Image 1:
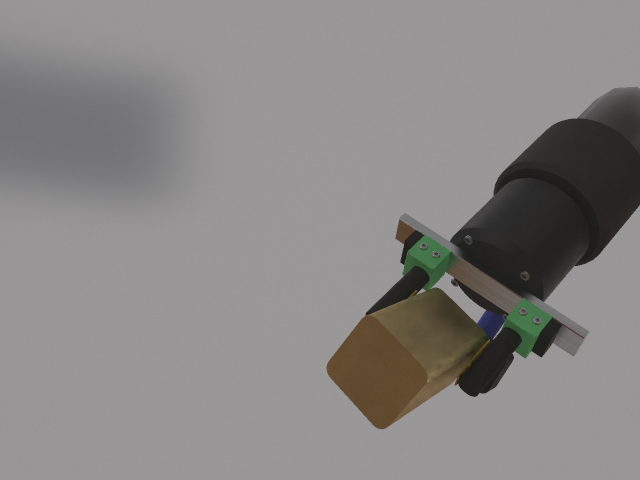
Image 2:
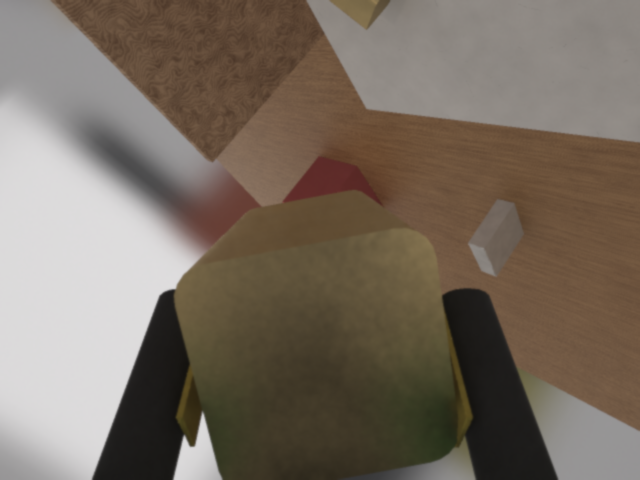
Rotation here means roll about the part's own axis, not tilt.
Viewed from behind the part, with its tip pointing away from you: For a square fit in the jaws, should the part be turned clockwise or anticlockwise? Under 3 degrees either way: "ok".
clockwise
